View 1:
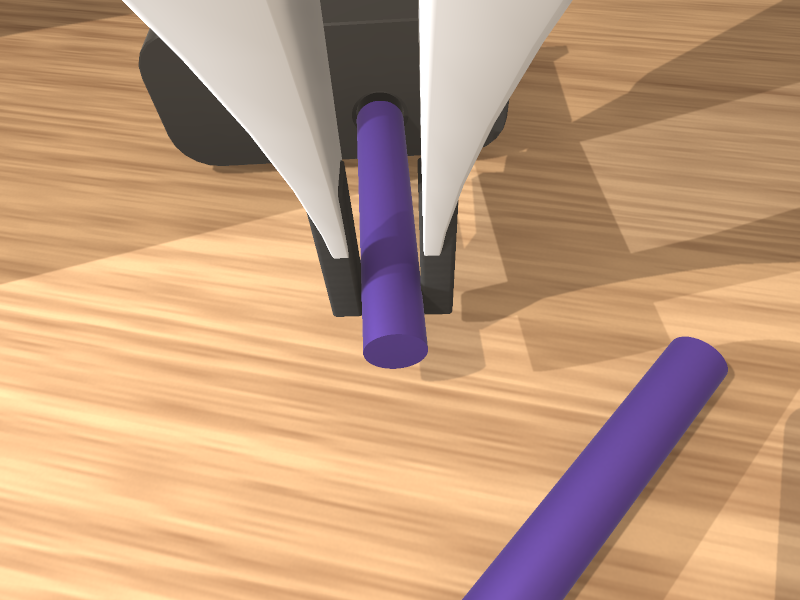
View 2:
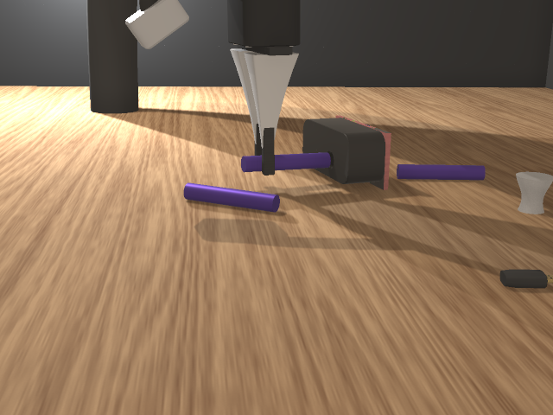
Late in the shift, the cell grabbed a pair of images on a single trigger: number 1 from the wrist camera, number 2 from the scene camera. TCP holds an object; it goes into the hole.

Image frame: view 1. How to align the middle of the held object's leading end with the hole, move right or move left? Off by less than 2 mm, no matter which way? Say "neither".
neither

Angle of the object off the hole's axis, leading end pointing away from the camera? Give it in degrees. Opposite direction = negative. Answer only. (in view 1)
1.5

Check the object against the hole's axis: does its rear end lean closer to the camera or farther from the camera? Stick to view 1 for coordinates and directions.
closer

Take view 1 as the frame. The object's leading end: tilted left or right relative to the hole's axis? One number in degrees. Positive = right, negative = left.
-1.8

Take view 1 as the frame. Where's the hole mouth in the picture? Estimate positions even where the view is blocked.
(380, 115)

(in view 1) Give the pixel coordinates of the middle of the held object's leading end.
(380, 121)

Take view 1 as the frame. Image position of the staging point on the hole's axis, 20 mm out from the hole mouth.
(380, 163)

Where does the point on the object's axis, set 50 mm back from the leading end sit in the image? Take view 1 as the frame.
(389, 253)

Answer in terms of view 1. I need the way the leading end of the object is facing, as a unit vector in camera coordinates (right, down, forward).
[-0.06, -0.80, 0.60]

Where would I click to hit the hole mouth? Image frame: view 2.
(329, 159)

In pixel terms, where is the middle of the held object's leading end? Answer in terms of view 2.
(327, 160)

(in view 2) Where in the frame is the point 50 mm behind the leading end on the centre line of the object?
(273, 162)

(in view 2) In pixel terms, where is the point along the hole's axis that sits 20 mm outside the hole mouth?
(308, 161)

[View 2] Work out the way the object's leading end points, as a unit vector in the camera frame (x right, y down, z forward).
[0.92, -0.07, 0.39]

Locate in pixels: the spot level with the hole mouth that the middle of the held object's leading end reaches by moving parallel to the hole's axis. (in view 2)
(329, 159)

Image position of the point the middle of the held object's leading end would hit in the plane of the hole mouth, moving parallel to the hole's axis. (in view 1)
(380, 115)
